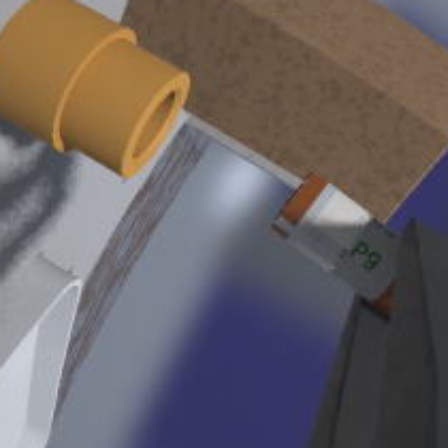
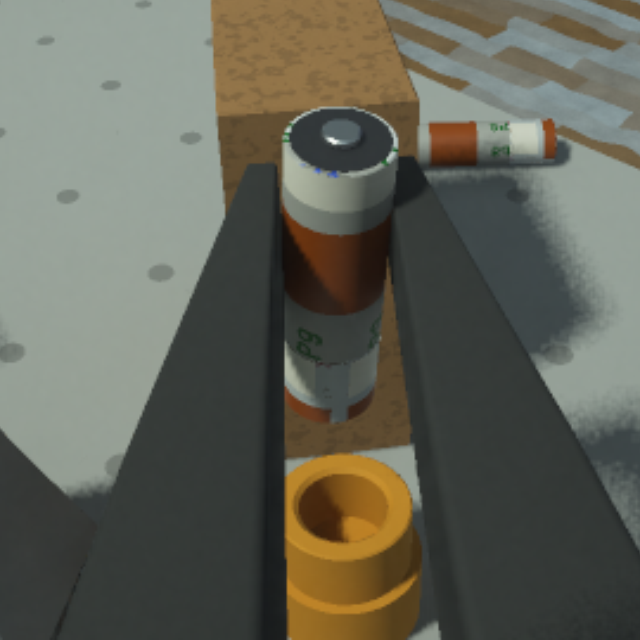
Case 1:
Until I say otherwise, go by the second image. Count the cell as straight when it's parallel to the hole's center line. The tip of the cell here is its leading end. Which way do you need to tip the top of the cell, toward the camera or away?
away
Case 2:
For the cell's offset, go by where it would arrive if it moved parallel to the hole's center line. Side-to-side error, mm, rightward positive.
-2 mm
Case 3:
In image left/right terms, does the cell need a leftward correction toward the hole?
No
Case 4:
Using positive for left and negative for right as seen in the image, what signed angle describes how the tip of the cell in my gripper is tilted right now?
3.3°
